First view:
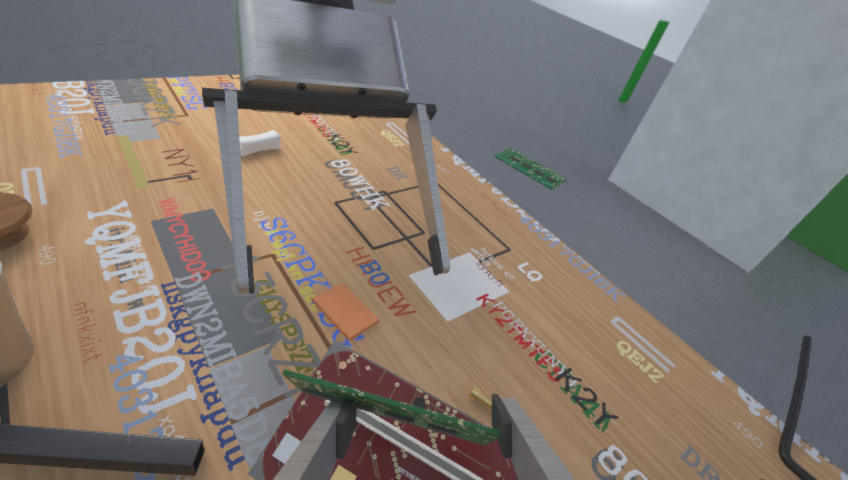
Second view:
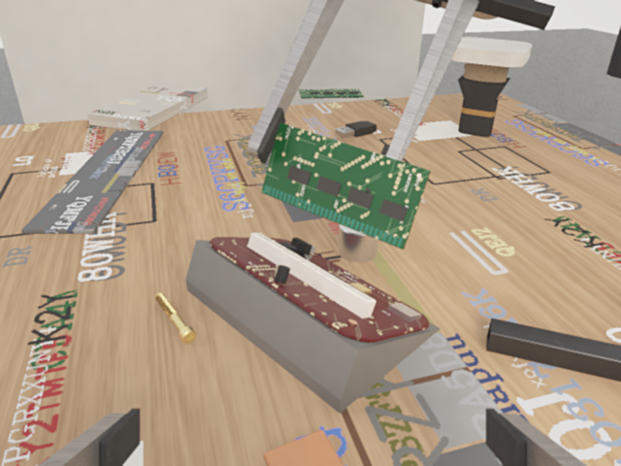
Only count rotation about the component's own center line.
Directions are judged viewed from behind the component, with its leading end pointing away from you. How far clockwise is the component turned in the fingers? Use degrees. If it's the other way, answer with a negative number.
15
